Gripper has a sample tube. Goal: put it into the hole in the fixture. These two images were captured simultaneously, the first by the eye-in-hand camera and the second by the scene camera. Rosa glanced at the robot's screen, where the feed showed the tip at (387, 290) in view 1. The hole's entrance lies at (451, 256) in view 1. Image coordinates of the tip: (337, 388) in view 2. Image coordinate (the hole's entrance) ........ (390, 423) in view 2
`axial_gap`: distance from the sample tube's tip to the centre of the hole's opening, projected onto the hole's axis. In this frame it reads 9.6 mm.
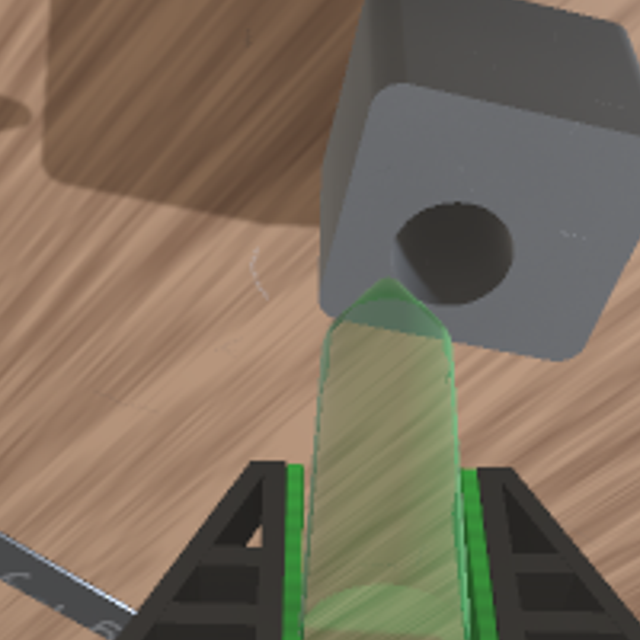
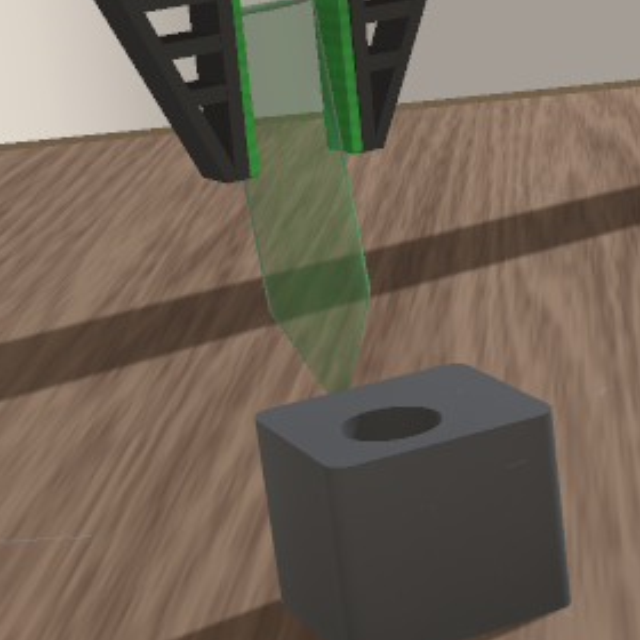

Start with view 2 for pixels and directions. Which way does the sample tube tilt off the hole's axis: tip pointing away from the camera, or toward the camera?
Toward
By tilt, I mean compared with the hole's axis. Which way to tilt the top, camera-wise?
Toward the camera.
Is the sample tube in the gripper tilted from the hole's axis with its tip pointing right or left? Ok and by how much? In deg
Right, 4°
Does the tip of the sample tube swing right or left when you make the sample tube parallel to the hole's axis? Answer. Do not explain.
Left
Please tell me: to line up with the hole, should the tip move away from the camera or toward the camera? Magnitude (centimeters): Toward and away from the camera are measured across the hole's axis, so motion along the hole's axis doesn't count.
Away, 0.54 cm
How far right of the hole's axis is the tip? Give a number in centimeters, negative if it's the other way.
-0.86
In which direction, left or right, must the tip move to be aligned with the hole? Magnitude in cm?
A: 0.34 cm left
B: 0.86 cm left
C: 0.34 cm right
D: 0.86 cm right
D
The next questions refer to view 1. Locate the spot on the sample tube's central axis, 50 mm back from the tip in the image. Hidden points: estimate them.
(385, 523)
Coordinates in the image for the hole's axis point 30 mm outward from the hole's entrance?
(466, 382)
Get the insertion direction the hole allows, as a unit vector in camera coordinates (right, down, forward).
[0.01, -0.73, 0.69]
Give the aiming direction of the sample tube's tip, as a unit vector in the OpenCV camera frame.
[0.05, -0.68, 0.73]
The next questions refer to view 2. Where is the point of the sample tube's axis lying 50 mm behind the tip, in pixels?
(282, 114)
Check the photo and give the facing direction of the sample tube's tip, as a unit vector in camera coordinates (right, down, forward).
[0.17, 0.95, 0.27]
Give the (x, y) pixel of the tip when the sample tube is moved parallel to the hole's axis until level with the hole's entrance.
(344, 439)
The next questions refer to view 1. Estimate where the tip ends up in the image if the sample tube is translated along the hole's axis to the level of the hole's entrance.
(385, 253)
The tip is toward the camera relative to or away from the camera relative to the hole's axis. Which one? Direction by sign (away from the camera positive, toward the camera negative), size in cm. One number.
-0.17
